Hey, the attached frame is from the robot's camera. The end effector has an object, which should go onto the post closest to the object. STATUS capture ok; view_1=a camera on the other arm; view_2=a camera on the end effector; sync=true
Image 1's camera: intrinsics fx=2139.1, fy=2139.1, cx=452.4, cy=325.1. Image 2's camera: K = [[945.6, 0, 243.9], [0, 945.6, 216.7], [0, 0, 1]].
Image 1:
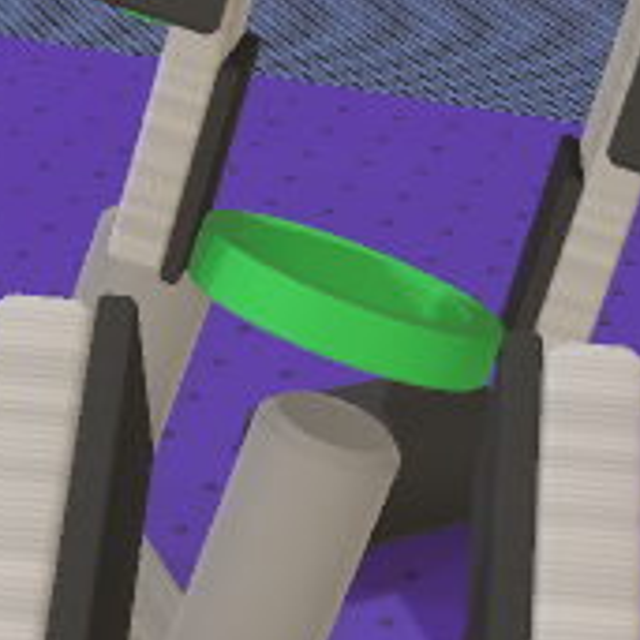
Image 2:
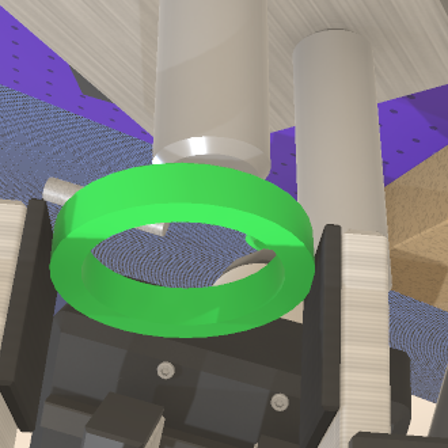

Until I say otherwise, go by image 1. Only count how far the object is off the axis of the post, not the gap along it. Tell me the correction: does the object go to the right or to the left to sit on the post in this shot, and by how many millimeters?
To the right, 3.9 millimeters

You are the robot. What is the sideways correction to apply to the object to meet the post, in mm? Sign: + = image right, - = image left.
+3.9 mm

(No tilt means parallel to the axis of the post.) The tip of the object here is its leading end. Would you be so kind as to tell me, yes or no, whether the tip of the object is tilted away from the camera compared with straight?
No

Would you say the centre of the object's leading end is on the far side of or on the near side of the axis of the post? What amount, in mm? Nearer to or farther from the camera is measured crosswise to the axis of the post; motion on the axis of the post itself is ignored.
1.1 mm to the far side

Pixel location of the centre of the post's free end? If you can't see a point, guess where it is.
x=334, y=421

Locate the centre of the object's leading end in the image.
x=337, y=324

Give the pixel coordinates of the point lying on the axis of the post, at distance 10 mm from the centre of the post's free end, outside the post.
x=363, y=347

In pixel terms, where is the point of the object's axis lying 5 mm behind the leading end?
x=352, y=285

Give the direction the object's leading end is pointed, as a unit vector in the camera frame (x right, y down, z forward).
[-0.37, 0.91, 0.19]

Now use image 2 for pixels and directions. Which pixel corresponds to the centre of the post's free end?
x=211, y=178

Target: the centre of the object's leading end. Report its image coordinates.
x=184, y=239

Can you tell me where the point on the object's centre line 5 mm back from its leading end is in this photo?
x=183, y=268

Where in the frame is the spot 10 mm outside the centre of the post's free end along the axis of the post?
x=210, y=236

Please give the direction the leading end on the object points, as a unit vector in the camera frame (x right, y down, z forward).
[-0.02, -0.83, 0.56]

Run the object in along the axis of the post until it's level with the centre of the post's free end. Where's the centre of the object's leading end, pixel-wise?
x=186, y=173

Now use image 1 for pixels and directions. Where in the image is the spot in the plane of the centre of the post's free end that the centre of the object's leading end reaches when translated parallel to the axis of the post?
x=304, y=405

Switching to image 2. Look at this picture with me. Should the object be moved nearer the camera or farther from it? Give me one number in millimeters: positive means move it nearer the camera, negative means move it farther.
-1.4 mm

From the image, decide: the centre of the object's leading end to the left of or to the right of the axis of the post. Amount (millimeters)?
3.9 mm left

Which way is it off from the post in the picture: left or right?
Left
